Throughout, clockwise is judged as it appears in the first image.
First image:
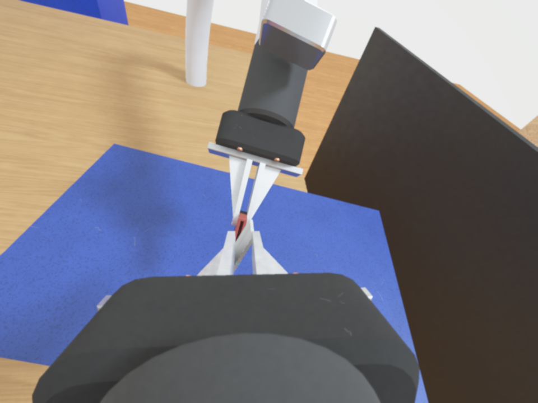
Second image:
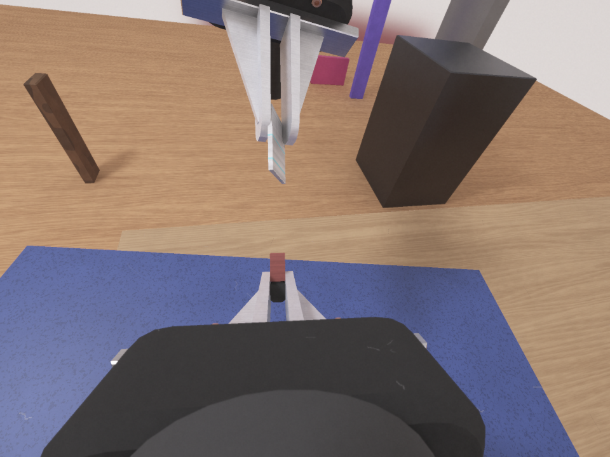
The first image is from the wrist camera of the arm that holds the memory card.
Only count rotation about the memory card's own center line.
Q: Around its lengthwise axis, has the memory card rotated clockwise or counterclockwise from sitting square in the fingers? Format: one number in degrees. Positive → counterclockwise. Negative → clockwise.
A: -29.6
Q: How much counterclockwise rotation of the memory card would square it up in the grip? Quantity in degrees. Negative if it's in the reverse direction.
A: 29.6
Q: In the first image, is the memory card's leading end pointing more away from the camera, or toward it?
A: away
